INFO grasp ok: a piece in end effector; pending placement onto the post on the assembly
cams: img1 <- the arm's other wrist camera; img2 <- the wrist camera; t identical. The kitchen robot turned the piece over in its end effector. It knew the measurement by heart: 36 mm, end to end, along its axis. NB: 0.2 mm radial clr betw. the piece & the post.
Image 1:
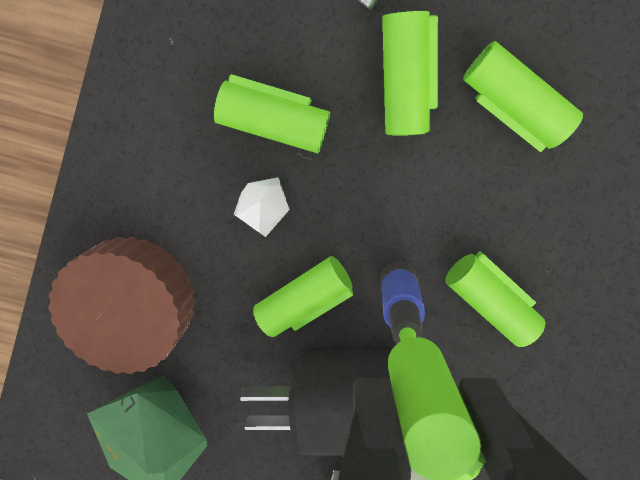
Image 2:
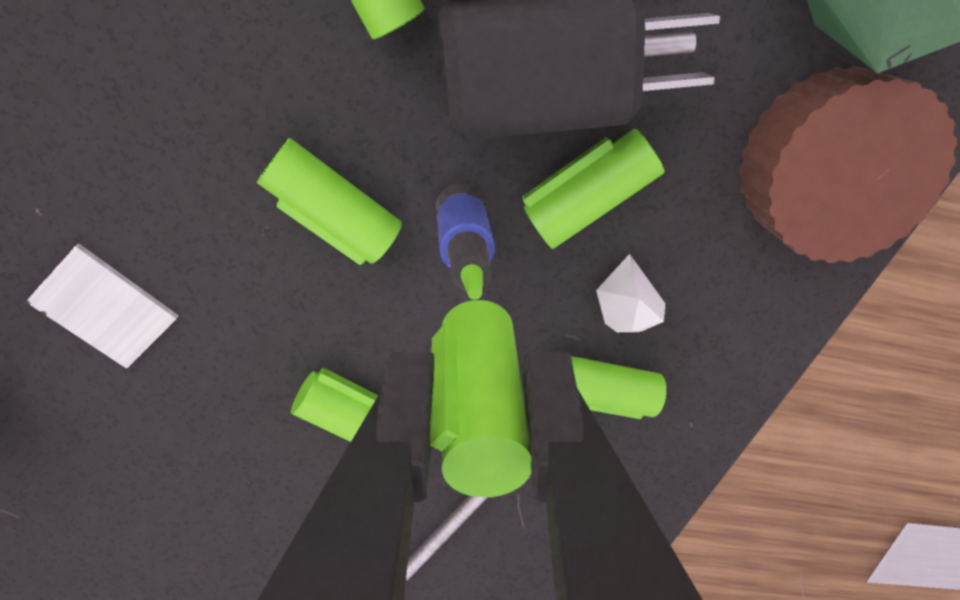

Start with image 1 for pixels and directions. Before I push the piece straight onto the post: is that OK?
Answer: No. Tilt the piece's tail end 3° to the left and 6° away from the viewer, pivoting on its leading end. Move the piece 0.9 mm to the left and 2.5 mm away from the viewer. Then push it straight on.
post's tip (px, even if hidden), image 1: (410, 351)
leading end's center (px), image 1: (415, 362)
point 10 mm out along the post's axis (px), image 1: (413, 371)
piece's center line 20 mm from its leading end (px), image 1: (428, 403)
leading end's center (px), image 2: (477, 328)
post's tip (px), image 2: (475, 293)
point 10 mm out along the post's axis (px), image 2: (479, 316)
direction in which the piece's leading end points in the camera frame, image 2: [-0.05, -0.57, 0.82]
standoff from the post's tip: 10.0 mm
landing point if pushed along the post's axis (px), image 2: (473, 304)
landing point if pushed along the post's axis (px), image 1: (412, 342)

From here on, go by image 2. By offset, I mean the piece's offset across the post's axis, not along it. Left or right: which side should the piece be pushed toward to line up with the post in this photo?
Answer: right

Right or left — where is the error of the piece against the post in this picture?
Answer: Left

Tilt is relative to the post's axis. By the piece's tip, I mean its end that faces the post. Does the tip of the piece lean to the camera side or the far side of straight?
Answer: It leans to the camera side, by 6°.
